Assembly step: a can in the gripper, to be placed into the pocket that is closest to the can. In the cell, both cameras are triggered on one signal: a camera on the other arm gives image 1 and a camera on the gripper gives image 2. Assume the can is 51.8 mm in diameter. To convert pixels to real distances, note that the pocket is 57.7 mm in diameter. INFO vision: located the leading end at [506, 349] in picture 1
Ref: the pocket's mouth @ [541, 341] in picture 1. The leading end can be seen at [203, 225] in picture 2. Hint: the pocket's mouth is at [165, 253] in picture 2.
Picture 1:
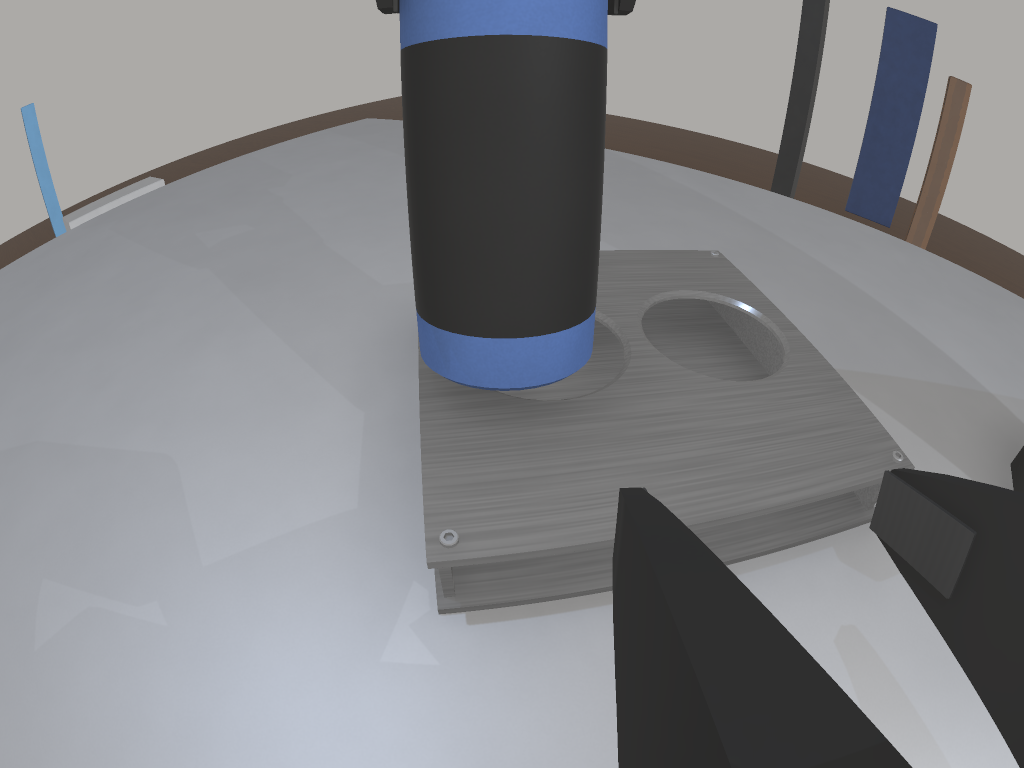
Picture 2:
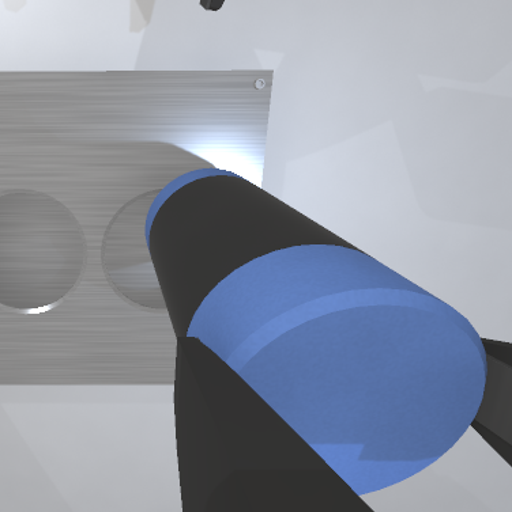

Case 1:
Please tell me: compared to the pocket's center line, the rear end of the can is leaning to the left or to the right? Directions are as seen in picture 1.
Left
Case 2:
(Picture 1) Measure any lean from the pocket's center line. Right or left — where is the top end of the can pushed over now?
It is pushed over to the left.
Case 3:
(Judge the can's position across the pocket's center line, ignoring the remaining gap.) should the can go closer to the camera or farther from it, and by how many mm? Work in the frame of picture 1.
farther from the camera, 17.6 mm
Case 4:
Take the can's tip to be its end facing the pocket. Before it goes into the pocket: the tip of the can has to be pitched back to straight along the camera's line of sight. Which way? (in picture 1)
Away from the lens
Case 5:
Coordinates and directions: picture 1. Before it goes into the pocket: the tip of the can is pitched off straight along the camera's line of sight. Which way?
Toward the lens
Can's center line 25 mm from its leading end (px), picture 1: [505, 270]
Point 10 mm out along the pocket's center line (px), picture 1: [543, 316]
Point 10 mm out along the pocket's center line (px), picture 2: [169, 259]
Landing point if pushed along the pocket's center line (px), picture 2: [198, 222]
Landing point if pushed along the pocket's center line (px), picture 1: [506, 371]
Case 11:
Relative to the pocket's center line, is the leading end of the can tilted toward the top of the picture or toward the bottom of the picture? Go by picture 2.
Up
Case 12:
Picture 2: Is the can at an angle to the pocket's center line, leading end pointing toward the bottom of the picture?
No
